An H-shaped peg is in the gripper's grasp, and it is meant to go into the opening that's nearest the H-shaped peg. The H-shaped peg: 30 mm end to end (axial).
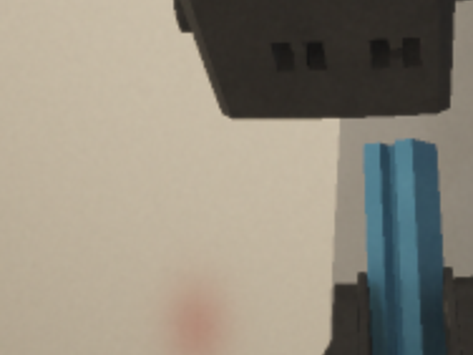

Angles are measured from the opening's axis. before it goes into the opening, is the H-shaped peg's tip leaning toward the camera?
yes
